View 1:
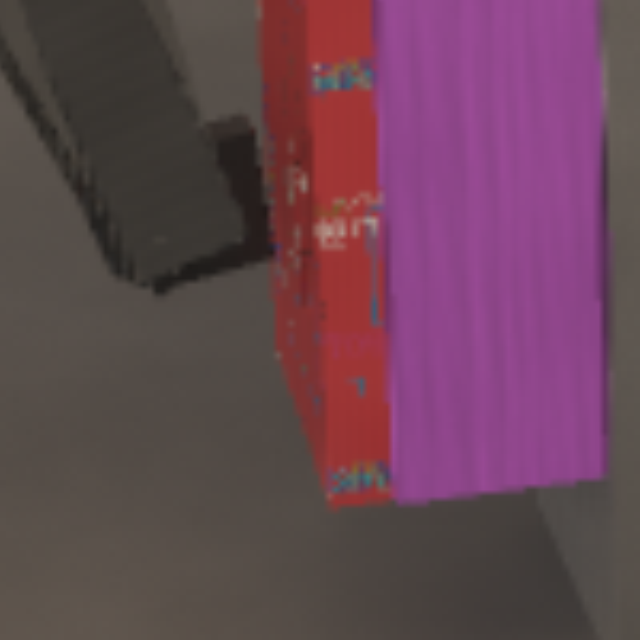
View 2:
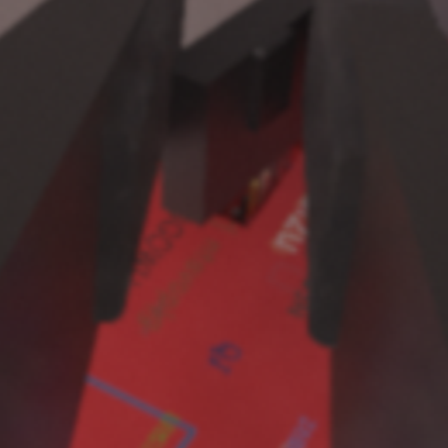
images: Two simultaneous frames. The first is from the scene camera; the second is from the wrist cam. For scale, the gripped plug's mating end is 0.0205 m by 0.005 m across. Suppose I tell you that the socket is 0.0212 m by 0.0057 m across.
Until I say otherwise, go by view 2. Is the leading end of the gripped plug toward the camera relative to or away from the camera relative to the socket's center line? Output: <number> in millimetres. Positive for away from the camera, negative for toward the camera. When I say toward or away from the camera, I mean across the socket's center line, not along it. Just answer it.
-8.0
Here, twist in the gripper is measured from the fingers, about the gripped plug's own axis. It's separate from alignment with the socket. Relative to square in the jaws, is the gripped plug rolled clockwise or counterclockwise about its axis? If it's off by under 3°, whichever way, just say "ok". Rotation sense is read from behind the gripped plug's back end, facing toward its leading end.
Clockwise
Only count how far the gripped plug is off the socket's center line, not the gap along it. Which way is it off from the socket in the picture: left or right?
Left
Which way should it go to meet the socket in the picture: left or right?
Right
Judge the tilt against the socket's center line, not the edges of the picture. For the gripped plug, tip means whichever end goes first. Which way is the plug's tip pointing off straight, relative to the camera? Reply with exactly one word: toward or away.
toward
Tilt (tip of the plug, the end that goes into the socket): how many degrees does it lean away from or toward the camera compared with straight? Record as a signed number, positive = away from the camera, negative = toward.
-9°
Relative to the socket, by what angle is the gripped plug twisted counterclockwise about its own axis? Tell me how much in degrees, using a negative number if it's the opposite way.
-7
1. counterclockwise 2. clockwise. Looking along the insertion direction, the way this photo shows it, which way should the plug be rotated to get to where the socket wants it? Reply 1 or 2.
1
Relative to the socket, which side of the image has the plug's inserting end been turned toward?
Right
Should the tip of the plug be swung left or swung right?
It should be swung left.
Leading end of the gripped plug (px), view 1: [260, 185]
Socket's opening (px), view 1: [302, 238]
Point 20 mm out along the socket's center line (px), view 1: [155, 255]
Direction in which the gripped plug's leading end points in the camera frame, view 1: [0.94, -0.24, 0.24]
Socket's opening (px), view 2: [266, 160]
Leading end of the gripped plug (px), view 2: [237, 171]
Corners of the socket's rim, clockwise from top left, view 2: [283, 99], [326, 116], [247, 229], [199, 208]
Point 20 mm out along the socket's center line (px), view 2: [288, 19]
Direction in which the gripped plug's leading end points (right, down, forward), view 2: [-0.04, 0.91, 0.40]
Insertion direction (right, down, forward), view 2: [-0.09, 0.84, 0.54]
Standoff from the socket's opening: 5.3 mm
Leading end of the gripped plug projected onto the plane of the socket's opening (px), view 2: [232, 206]
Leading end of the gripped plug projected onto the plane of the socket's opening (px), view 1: [299, 181]
